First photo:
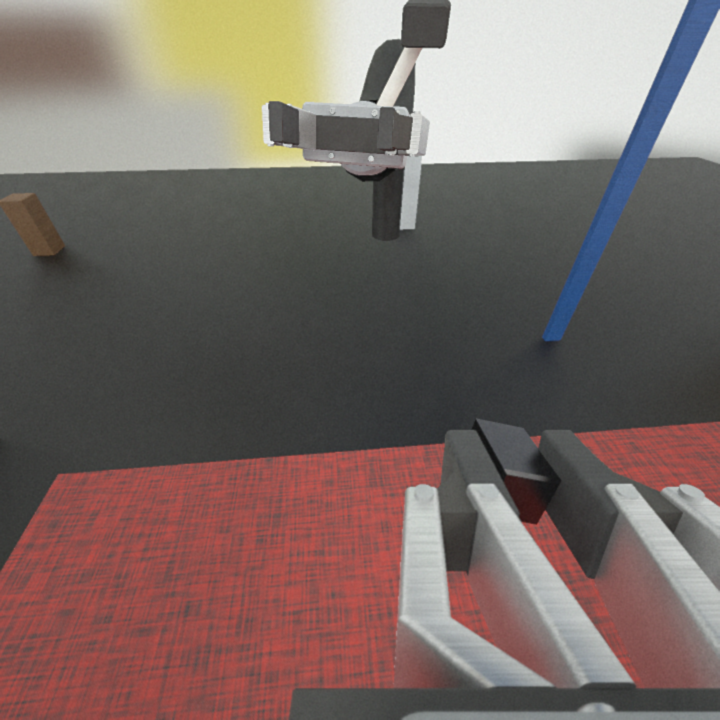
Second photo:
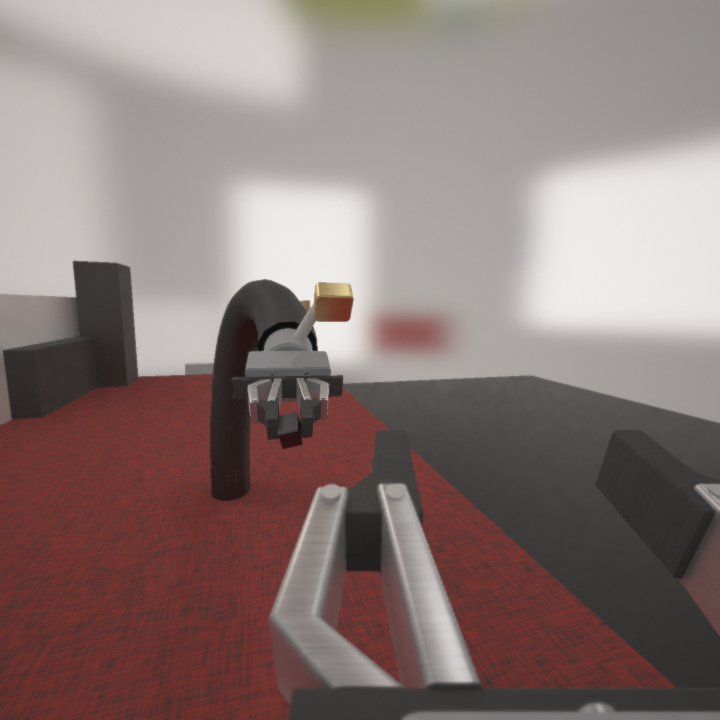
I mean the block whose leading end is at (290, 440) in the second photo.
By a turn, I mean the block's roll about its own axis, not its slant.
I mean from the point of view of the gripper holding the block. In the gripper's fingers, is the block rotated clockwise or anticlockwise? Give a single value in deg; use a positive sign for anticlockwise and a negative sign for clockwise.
-13
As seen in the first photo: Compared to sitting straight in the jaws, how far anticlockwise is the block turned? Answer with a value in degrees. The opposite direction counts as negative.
-13
